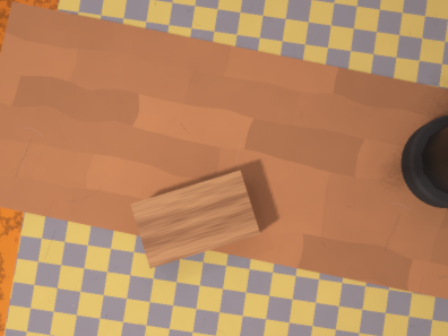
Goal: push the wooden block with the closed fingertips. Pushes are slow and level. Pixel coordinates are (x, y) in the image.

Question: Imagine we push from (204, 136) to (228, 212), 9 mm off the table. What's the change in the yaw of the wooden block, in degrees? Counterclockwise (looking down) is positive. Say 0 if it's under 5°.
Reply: -30

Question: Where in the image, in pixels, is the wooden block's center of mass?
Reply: (196, 219)

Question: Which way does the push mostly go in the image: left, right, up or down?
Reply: down
